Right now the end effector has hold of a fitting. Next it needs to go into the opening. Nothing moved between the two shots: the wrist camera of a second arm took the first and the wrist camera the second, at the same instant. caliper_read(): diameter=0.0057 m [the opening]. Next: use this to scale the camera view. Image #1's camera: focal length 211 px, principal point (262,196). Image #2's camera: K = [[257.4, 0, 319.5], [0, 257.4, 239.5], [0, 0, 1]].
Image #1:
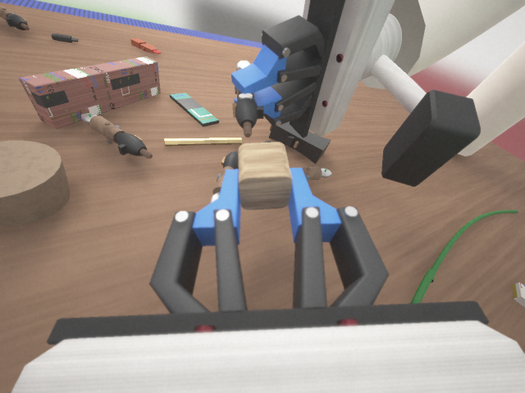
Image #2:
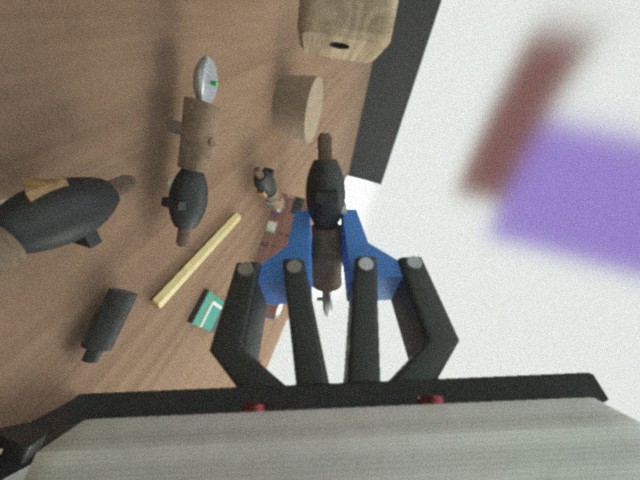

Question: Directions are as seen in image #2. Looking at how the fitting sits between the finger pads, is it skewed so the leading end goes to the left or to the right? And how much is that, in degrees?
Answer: 0°

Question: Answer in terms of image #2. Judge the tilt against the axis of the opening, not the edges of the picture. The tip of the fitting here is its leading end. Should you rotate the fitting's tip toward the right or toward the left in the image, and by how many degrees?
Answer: Toward the right, 9°

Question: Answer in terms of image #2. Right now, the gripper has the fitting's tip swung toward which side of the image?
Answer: Left

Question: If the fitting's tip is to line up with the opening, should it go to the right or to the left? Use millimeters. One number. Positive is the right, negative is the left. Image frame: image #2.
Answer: 0.9

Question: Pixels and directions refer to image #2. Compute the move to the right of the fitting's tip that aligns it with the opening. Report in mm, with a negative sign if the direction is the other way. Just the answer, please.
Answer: 0.9

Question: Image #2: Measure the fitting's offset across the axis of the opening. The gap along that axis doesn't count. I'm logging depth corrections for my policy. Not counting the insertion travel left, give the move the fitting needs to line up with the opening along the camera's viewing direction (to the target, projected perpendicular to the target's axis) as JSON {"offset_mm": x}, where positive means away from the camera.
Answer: {"offset_mm": -9.8}

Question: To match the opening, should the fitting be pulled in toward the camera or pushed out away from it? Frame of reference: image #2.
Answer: Pulled in

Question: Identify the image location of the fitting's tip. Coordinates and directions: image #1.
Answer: (247,135)

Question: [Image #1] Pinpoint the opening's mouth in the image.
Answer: (267,159)

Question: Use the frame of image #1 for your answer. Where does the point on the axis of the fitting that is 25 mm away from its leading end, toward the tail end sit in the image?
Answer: (246,107)

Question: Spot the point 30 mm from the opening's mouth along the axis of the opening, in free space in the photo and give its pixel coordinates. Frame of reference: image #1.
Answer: (263,126)

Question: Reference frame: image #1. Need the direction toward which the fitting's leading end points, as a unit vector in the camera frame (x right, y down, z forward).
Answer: [0.07, 0.88, -0.47]

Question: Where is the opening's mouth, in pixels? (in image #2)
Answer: (339,45)

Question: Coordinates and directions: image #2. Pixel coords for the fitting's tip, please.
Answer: (324,133)

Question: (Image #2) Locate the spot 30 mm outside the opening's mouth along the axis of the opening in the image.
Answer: (324,160)

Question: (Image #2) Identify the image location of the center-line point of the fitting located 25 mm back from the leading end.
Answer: (325,204)

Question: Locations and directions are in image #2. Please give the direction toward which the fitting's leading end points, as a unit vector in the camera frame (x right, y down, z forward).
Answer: [-0.02, -0.92, -0.40]

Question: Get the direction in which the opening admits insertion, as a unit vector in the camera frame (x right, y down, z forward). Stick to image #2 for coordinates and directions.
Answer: [0.13, -0.91, -0.39]

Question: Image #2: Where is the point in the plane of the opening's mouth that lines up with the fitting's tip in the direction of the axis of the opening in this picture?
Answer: (334,54)

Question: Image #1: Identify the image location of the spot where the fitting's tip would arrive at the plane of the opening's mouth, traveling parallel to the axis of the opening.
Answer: (249,161)

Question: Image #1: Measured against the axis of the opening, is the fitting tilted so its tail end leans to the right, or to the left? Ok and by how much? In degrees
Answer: 1° right
